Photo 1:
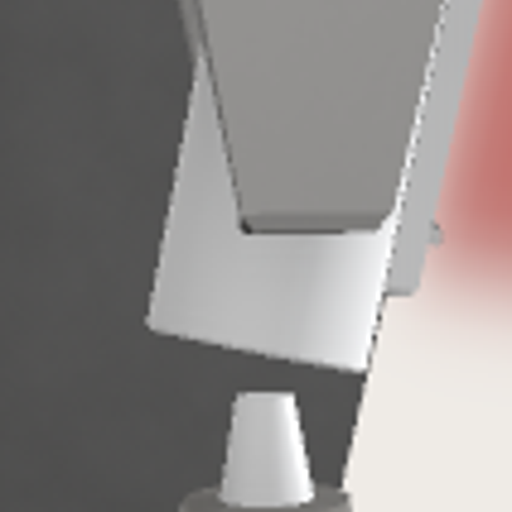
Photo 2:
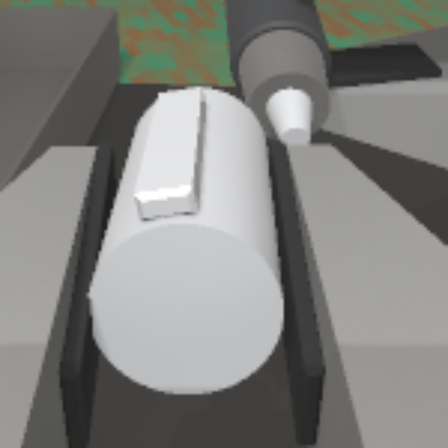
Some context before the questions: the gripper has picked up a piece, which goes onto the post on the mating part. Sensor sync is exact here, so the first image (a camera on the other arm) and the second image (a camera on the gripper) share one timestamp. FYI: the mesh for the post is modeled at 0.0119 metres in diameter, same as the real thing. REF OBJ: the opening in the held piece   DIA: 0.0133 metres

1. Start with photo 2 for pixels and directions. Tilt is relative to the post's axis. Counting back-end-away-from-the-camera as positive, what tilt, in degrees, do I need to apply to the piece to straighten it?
13 degrees
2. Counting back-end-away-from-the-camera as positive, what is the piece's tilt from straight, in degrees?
-13 degrees
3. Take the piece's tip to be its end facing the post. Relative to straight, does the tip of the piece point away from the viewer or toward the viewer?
away
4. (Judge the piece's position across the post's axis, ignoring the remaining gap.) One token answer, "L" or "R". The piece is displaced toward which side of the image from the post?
L
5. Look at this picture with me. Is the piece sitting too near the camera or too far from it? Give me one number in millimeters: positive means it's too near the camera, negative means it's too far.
+1 mm
